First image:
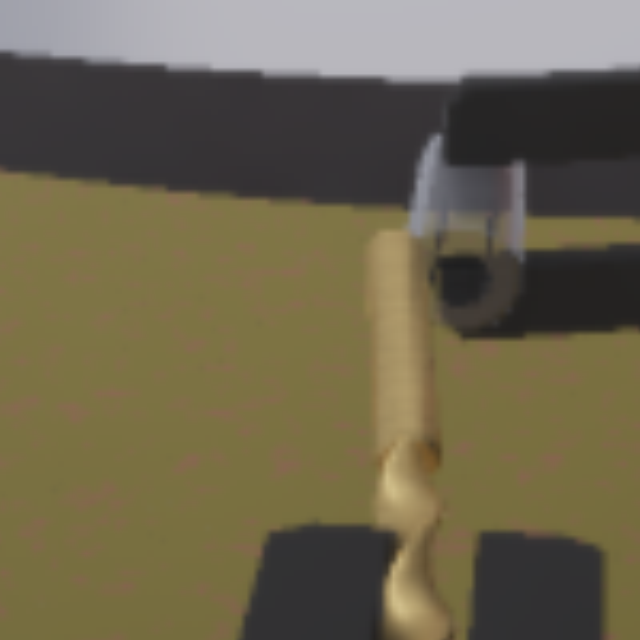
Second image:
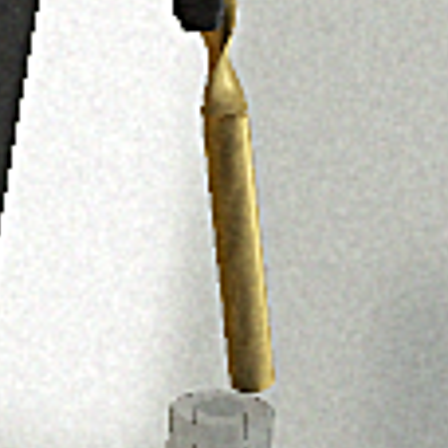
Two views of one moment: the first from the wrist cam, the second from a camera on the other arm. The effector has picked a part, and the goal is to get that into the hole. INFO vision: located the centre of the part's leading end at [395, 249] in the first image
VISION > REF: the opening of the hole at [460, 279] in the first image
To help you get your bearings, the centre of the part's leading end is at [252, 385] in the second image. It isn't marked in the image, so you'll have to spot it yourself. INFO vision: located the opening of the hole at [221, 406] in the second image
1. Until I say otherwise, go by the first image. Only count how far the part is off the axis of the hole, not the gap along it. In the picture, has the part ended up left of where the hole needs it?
Yes
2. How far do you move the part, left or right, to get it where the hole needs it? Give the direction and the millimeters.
5.6 mm right
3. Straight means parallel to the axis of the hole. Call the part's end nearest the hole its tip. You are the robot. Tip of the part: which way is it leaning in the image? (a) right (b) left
b
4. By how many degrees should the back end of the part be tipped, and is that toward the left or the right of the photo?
7.1°, toward the left.
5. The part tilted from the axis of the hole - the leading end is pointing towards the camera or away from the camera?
Towards
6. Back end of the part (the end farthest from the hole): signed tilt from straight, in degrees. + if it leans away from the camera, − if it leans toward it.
6.7°
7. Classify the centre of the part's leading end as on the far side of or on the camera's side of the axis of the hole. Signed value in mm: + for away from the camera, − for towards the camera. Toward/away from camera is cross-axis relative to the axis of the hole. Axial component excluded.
-2.1
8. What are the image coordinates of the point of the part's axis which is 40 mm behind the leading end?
[414, 564]
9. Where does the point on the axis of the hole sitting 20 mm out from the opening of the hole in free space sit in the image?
[447, 389]
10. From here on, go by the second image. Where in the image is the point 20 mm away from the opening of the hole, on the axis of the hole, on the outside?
[230, 210]
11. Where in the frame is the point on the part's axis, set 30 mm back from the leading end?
[223, 103]
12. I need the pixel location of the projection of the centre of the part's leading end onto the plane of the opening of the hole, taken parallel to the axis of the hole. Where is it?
[252, 389]
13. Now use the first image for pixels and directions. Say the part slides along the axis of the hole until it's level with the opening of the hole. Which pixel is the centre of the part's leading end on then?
[396, 247]
